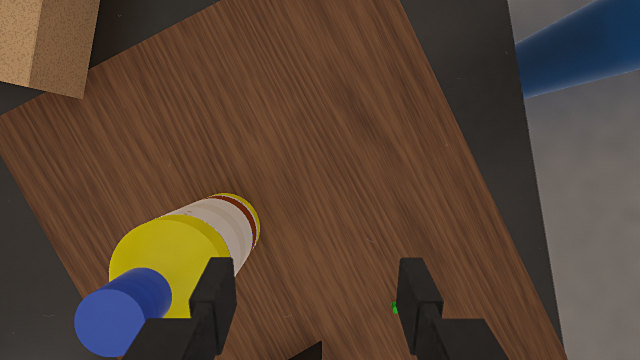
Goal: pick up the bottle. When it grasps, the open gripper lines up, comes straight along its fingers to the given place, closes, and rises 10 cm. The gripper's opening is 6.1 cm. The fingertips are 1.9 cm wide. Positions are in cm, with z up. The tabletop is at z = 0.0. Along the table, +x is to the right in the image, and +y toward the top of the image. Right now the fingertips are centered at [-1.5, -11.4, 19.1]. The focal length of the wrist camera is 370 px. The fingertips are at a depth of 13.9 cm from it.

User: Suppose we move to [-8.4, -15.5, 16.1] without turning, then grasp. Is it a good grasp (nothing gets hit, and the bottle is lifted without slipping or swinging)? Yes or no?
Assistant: No

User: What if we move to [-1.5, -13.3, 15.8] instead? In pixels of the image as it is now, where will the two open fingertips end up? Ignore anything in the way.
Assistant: [251, 296] and [381, 296]

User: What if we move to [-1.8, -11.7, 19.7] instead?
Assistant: [222, 295] and [391, 295]

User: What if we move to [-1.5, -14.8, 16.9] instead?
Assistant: [248, 338] and [385, 338]

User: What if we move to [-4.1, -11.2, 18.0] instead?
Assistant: [176, 267] and [326, 268]

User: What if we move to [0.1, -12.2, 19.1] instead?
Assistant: [276, 302] and [437, 302]

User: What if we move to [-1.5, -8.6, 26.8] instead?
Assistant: [128, 283] and [501, 284]

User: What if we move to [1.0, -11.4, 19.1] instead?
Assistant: [302, 281] and [463, 282]
